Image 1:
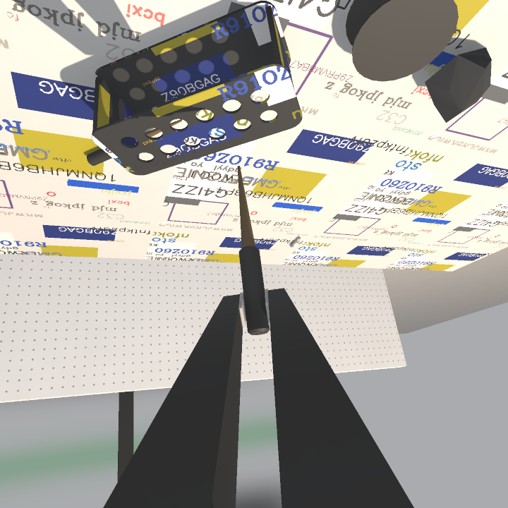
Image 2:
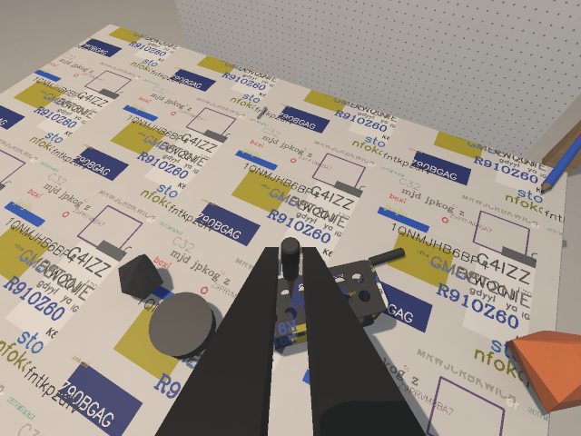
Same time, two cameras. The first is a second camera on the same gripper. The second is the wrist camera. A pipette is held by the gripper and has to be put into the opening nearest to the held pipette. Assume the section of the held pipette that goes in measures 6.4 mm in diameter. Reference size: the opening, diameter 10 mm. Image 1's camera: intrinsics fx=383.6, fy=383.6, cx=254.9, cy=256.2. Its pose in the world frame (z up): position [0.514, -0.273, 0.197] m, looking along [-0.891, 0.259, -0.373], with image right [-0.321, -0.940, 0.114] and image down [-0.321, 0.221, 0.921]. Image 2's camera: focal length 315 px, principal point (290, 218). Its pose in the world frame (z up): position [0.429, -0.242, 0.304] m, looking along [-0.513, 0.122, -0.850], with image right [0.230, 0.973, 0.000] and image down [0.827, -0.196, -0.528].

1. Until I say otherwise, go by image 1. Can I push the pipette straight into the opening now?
Yes. It's lined up and straight, so guide it straight in.
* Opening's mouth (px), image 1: (231, 106)
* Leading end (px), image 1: (238, 166)
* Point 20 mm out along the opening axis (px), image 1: (235, 137)
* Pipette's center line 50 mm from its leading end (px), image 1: (250, 259)
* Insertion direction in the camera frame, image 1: [-0.11, -0.92, 0.37]
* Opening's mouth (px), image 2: (290, 313)
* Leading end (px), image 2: (290, 298)
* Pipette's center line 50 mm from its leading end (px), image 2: (290, 270)
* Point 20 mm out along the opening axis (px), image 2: (290, 306)
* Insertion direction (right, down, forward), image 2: [0.00, 0.53, 0.85]
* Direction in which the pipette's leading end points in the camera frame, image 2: [0.00, 0.53, 0.85]
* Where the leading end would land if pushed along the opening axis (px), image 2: (290, 312)
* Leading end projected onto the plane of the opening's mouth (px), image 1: (231, 108)

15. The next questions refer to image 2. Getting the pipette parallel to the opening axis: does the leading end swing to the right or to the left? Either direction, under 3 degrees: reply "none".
none

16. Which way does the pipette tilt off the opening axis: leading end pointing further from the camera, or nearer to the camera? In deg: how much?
0 degrees
